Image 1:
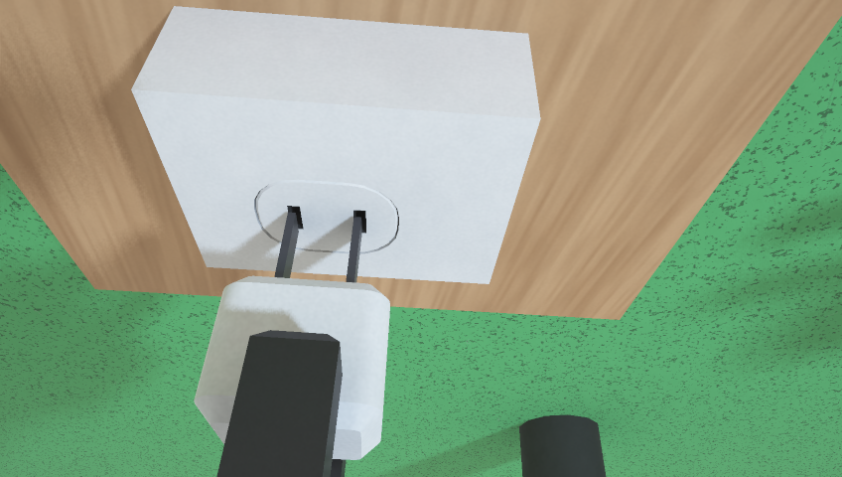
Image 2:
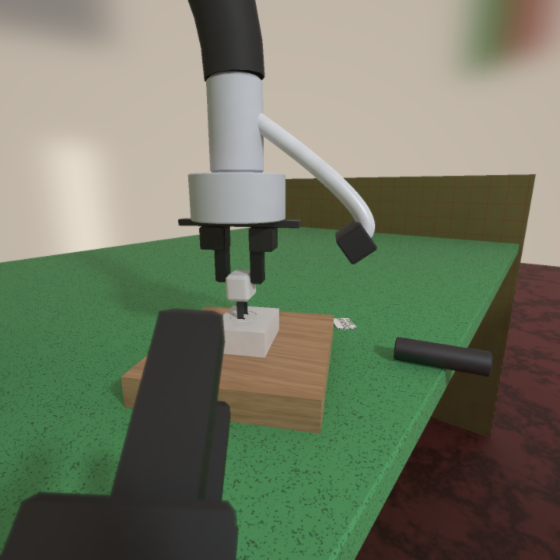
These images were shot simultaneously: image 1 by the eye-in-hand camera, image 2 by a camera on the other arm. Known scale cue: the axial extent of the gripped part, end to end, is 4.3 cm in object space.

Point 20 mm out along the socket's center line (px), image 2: (242, 296)
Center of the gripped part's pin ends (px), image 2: (242, 315)
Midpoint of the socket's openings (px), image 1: (327, 219)
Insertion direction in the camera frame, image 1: [0.03, -0.80, 0.59]
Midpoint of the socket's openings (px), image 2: (243, 316)
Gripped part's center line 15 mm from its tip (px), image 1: (315, 288)
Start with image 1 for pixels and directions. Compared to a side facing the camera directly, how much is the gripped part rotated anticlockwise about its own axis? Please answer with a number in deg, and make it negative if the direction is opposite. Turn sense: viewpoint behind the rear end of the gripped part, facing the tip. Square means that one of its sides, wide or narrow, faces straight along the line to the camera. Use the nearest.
8
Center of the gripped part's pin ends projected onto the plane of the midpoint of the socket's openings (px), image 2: (242, 315)
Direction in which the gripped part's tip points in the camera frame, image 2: [0.02, 0.97, 0.25]
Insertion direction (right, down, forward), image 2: [0.00, 0.97, 0.25]
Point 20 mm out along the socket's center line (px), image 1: (313, 308)
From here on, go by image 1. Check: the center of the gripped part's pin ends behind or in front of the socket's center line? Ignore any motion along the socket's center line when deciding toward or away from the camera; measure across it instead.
Behind
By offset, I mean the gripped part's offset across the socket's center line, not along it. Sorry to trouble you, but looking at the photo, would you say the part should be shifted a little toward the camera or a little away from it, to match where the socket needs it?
toward
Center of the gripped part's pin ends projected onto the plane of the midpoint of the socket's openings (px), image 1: (326, 222)
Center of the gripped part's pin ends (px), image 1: (326, 222)
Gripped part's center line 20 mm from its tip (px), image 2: (241, 295)
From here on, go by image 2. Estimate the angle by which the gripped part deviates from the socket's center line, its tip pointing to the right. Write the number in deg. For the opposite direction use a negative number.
1
